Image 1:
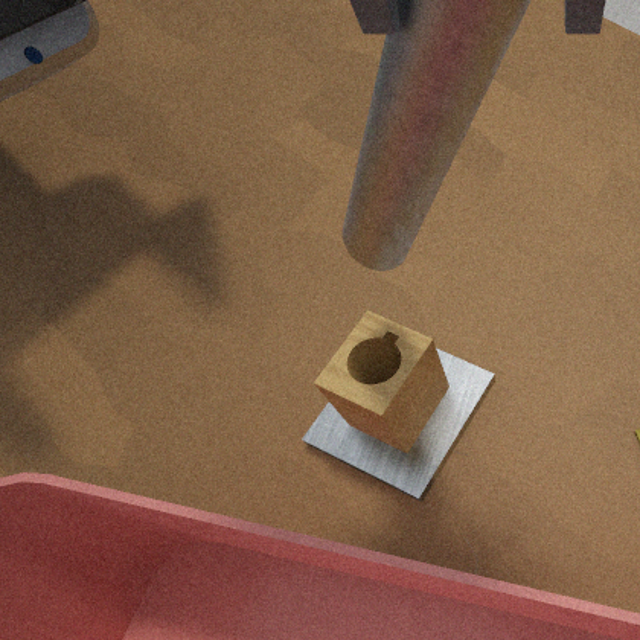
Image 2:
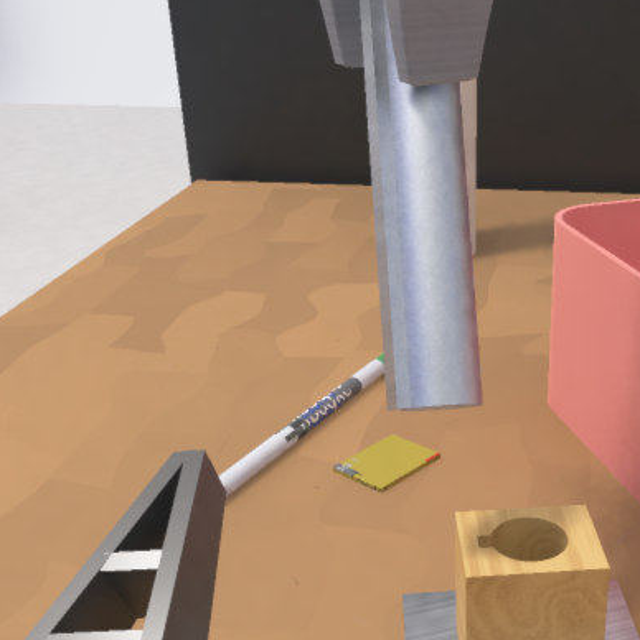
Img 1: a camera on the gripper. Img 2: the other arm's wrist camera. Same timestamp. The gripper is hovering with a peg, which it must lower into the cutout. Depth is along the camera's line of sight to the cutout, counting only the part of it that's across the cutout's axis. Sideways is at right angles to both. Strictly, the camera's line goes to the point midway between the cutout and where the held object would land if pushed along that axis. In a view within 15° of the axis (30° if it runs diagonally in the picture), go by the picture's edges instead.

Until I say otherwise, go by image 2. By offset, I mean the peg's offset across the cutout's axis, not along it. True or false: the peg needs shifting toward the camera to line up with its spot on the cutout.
False
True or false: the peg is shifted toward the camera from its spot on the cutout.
True
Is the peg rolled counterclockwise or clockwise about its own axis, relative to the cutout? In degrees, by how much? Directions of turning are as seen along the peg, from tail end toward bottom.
Counterclockwise, 27°
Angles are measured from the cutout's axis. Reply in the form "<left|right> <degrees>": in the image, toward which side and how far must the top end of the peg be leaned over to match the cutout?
right 5
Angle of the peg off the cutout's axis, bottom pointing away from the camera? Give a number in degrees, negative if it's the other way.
-30
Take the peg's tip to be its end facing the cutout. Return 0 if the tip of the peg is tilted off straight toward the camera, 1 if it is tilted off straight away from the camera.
0
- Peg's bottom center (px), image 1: [376, 240]
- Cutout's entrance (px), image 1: [374, 360]
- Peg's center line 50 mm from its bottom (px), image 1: [415, 128]
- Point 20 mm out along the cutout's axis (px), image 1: [355, 327]
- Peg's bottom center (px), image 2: [441, 407]
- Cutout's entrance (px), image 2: [529, 538]
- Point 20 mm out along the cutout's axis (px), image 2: [531, 470]
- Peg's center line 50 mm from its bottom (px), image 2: [426, 195]
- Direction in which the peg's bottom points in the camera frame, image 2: [0.07, 1.00, -0.05]
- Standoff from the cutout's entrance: 38 mm
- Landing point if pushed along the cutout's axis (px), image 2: [443, 542]
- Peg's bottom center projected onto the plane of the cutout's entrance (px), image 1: [407, 316]
